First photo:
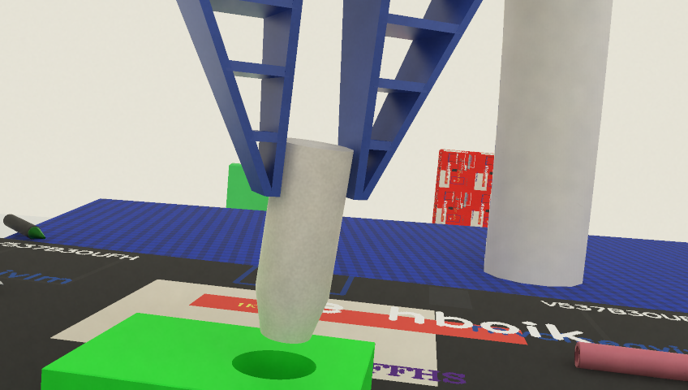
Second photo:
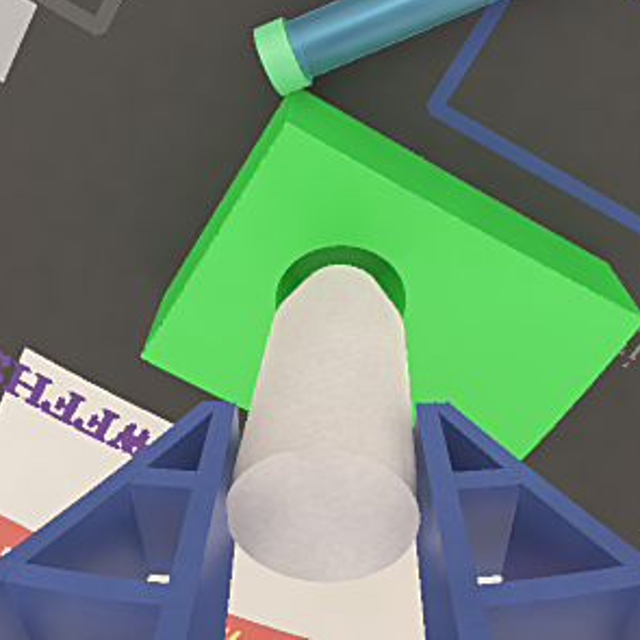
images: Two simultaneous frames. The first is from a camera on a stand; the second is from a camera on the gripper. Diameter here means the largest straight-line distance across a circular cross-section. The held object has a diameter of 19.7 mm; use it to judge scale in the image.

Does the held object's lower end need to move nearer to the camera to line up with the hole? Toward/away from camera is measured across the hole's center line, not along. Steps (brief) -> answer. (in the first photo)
The first photo: tip at (285, 333), hole at (274, 364)
The second photo: tip at (340, 302), hole at (340, 302)
Let g be the gap along the axis, d the offset away from the first photo's camera, and s the offset to the right in the first photo
s ≈ 2.4 mm
In the first photo it looks 8.1 mm out along the axis: 0.94 g + 0.33 d = 8.1
In the second photo it looks 0.0 mm out along the axis: 0.53 g + 0.79 d - 0.3 s = 0.0
Solving: g = 10.9 mm, d = -6.4 mm
So: no
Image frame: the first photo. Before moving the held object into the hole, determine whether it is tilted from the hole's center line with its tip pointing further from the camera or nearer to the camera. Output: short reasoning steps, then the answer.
If it were straight, the held object would be seen about 73° from end-on
It's seen about 69° from end-on
Its back end leans 73 - 69 = 4° nearer to the camera, so its tip points further from the camera
So: further
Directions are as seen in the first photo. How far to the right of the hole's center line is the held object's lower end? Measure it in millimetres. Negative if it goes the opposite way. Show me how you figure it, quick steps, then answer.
Tip at (285, 333), hole at (274, 364)
Gap along the axis ≈ 10.8 mm
Pushed straight in, it lands at (282, 372)
Its miss has a component of 8.8 px to the right
Scale that way ≈ 3.67 px/mm
Offset = 8.8 / 3.67 = 2.4 mm
So: 2.4
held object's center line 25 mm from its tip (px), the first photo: (300, 243)
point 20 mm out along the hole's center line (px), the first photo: (279, 293)
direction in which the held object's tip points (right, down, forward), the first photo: [-0.16, 0.97, 0.16]
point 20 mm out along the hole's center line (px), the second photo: (342, 369)
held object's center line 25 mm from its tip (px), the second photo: (333, 386)
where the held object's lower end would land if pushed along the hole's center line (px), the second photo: (340, 270)
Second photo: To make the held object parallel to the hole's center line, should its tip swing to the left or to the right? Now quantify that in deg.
left, 3°
